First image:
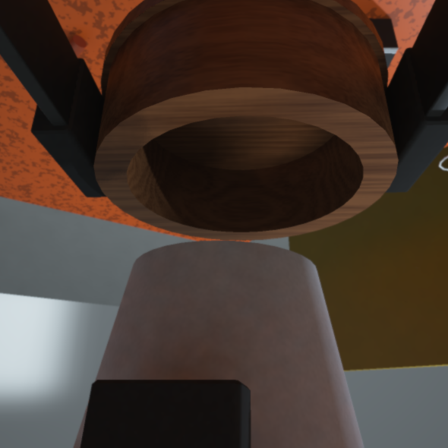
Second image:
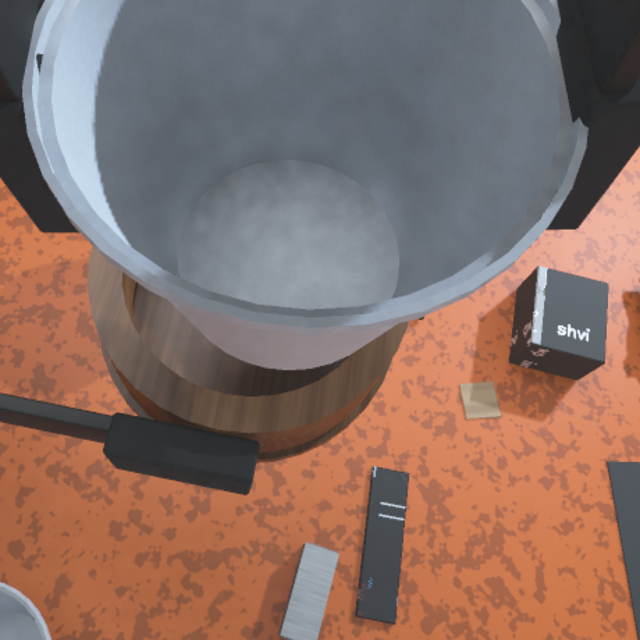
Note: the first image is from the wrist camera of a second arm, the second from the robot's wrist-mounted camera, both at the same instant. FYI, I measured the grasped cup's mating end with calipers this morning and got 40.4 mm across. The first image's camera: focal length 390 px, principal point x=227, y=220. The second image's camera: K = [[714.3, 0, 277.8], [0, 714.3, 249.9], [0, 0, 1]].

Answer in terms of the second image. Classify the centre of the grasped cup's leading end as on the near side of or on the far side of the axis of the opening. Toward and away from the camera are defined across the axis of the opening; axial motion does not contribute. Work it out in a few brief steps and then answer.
The second image: leading end at x=288, y=256, opening at x=253, y=268
The first image: leading end at x=224, y=275, opening at x=243, y=189
Let g be the gap along the axis, d the offset away from the second image's camera, and s the offset to the right in the second image
s ≈ 6.3 mm
In the second image it looks 2.5 mm out along the axis: 0.41 g + 0.91 d - 0.05 s = 2.5
In the first image it looks 19.0 mm out along the axis: 0.88 g - 0.03 d + 0.47 s = 19.0
Solving: g = 18.1 mm, d = -5.0 mm
So: Near side
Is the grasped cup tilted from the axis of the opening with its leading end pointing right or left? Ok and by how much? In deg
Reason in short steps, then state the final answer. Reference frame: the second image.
Leading end at x=288, y=256
50 mm back along its center line: x=307, y=72
If it were straight, that would be at x=323, y=68
The difference has a component of 15.4 px left
At about 9.0 px/mm, that's 15.4 / 9.0 = 1.7 mm
Its rear end leans asin(1.7 / 50) = 2° that way, so its leading end points right
So: Right, 2 degrees
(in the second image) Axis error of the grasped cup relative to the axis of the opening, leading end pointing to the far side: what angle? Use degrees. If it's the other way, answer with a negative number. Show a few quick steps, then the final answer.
If it were straight, the grasped cup would be seen about 25° from end-on
It's seen about 24° from end-on
Its rear end leans 25 - 24 = 1° to the near side, so its leading end points to the far side
So: 1
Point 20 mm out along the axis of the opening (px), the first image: x=245, y=275
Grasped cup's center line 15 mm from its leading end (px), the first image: x=222, y=344
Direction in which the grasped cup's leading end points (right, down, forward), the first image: [0.02, -0.90, 0.43]
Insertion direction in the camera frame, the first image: [0.00, -0.92, 0.40]
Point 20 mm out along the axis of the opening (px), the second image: x=256, y=222
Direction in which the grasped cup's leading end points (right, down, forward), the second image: [-0.03, 0.42, 0.91]
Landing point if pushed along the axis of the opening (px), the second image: x=281, y=295
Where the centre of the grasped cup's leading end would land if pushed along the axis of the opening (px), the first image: x=225, y=202
